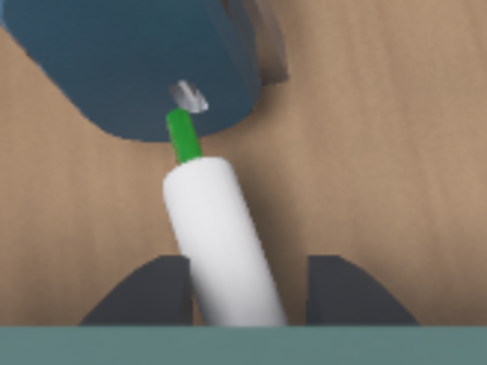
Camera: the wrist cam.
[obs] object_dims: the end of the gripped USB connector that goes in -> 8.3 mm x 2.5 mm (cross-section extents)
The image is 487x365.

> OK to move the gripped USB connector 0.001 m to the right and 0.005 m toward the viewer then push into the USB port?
No. That move goes the wrong way. Tilt the gripped USB connector's tail end 12° to the left and 7° away from the viewer, pivoting on its tip. Turn it 12° anticlockwise, as seen from its tail end. Shift the gripped USB connector 0.001 m to the right and 0.005 m away from the viewer. Then slide it straight in.
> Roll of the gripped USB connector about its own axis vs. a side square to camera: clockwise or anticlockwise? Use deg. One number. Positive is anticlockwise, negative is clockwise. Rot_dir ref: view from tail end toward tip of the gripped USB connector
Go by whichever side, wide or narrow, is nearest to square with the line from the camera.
-4
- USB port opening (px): (188, 97)
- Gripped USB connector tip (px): (179, 126)
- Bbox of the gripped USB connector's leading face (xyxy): [165, 106, 191, 144]
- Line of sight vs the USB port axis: 65°
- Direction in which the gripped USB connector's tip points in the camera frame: [-0.31, -0.80, 0.52]
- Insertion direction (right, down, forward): [-0.11, -0.89, 0.45]
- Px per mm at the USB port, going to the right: 8.5
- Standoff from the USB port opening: 0.006 m
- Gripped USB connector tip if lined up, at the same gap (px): (192, 142)
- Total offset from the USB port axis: 0.005 m
